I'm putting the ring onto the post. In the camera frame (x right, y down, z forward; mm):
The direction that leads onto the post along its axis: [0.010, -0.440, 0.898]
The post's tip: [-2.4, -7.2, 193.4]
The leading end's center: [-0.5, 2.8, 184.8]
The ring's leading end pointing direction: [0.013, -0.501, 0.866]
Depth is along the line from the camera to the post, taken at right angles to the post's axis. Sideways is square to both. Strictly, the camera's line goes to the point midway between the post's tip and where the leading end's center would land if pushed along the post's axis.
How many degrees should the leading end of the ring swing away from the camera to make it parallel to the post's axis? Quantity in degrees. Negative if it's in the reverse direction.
4
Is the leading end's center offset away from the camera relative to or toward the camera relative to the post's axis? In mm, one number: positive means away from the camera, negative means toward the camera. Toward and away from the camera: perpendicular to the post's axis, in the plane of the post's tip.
5
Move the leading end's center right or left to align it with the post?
Left
